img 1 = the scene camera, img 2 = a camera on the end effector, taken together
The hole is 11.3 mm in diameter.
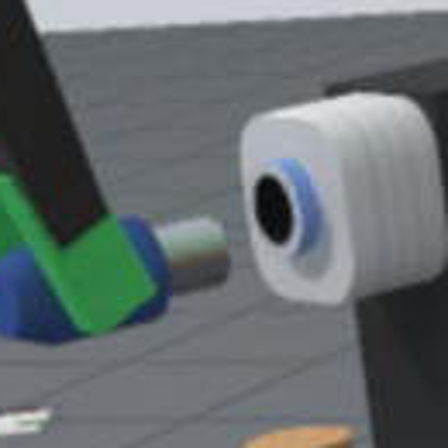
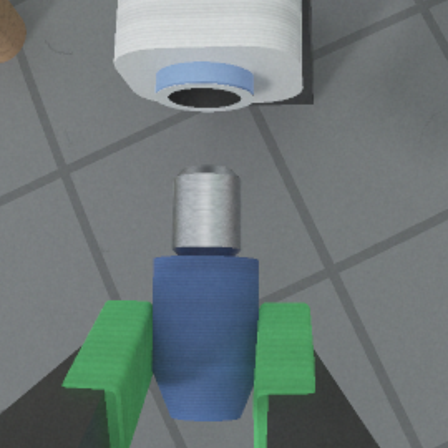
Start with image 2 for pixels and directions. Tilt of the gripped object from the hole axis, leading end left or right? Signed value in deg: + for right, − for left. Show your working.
Leading end at (207,169)
30 mm back along its center line: (205,365)
If it were straight, that would be at (205,365)
The difference has a component of 0.0 px right
At about 6.66 px/mm, that's 0.0 / 6.66 = 0.0 mm
Its tail end leans asin(0.0 / 30) = 0° that way
Answer: 0

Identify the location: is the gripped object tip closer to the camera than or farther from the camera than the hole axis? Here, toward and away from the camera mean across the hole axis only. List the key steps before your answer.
Image 2: leading end at (207,169), hole at (204,98)
Image 1: leading end at (220,249), hole at (273,210)
Let g be the gap along the axis, d the offset away from image 2's camera, and s the offset to the right in image 2
s ≈ 0.7 mm
In image 2 it looks 11.1 mm out along the axis: 0.96 g + 0.28 d = 11.1
In image 1 it looks 3.9 mm across the axis (down is positive): 0.94 d + 0.33 s = 3.9
Solving: g = 10.4 mm, d = 3.9 mm
Answer: farther

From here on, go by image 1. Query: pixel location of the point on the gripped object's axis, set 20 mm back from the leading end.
(106,277)

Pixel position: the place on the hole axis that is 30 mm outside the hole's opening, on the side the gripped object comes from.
(104,250)

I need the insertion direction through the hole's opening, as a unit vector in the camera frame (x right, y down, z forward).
[0.79, -0.23, 0.56]

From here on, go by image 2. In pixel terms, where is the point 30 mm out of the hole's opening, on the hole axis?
(201,295)

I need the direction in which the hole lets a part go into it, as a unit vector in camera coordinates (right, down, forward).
[0.00, -0.97, 0.26]

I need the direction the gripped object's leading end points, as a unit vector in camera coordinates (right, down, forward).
[0.00, -0.97, 0.26]

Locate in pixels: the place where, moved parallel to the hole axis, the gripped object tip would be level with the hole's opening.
(208,105)

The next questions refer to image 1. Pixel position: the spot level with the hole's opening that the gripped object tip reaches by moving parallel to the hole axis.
(277,235)
